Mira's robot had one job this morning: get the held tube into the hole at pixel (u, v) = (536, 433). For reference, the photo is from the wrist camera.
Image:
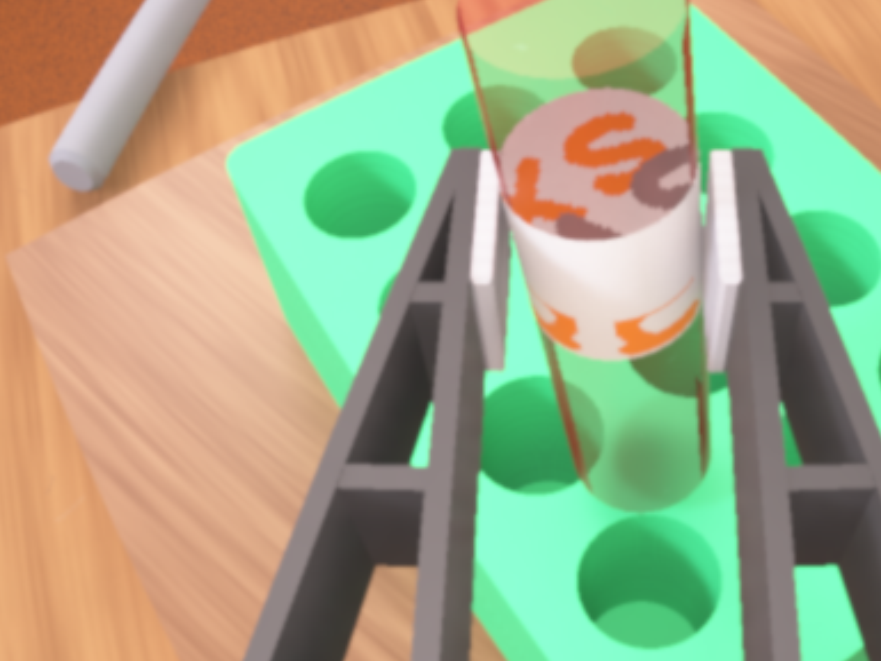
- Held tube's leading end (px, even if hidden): (643, 452)
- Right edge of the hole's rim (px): (604, 432)
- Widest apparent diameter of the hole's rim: 136 px
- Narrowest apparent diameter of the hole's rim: 119 px
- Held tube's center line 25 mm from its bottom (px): (629, 363)
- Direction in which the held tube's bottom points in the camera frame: [0.10, 0.61, 0.78]
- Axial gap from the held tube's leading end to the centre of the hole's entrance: 4.0 mm
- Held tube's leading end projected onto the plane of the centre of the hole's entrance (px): (642, 465)
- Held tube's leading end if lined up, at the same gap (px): (534, 421)
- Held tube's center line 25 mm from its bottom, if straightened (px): (648, 362)

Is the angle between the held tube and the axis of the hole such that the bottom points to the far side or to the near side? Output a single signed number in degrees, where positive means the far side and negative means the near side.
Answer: 0.0

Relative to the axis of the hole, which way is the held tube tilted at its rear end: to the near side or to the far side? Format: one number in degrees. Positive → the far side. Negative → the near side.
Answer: 0.0

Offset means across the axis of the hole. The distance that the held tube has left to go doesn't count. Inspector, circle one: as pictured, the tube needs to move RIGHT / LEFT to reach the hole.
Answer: Left

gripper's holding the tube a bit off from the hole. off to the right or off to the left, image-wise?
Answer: to the right

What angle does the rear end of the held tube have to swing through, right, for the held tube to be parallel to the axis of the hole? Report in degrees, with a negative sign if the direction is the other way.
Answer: 5.6

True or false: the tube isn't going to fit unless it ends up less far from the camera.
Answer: False
